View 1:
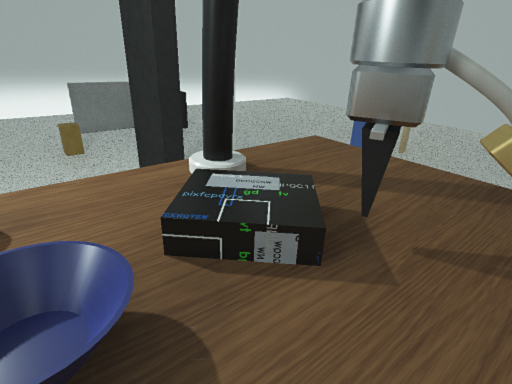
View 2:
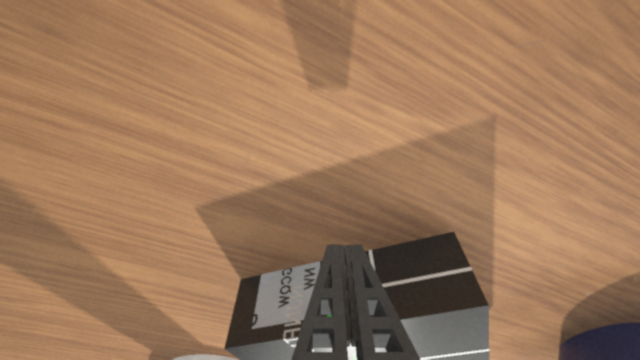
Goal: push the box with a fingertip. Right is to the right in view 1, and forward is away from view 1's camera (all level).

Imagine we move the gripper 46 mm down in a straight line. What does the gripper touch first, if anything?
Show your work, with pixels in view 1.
Path of the gripper's tip: [365, 214] to [357, 253]
Height above the table: 31 mm to -15 mm
After 31 mm, a finger hits the table at [362, 242].
Answer: The table
